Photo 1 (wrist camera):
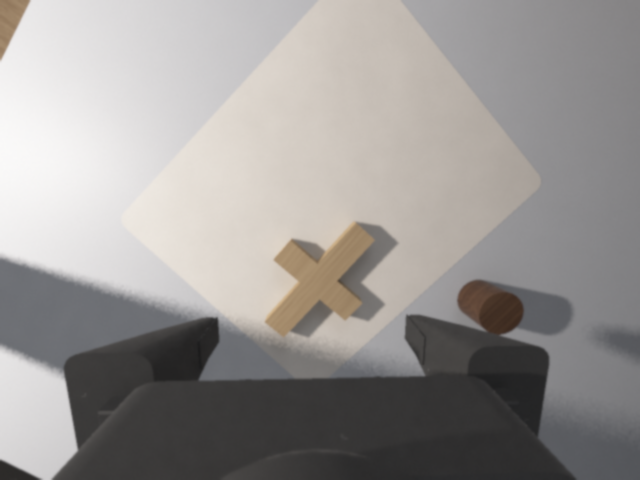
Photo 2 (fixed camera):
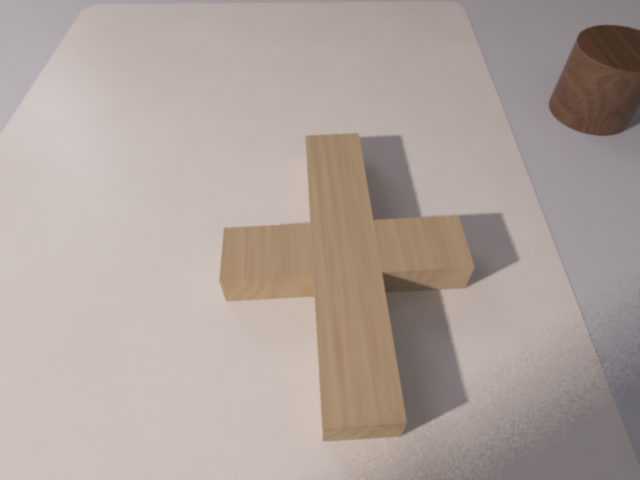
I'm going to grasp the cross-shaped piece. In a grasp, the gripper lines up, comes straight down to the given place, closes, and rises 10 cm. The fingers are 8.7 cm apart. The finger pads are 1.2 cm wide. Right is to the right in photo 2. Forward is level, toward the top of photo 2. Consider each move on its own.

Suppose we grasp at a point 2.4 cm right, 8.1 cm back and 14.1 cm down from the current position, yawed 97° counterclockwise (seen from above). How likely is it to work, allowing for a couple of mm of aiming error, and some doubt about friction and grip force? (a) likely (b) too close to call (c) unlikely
c

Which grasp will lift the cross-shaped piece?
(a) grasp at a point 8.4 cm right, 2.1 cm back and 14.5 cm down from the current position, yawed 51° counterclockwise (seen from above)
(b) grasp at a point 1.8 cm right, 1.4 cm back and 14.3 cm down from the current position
(b)

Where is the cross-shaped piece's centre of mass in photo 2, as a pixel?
[344, 257]

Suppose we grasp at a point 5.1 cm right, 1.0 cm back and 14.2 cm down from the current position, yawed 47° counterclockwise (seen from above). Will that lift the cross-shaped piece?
Yes.

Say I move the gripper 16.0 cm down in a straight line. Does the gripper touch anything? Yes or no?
Yes

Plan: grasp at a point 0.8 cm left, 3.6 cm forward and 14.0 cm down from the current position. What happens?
It slips out as the fingers close.

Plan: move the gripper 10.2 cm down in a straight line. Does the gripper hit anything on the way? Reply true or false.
false

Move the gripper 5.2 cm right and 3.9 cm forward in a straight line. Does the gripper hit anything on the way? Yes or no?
No

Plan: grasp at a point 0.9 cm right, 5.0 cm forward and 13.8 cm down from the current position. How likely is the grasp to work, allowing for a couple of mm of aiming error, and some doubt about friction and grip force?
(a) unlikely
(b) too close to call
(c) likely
a
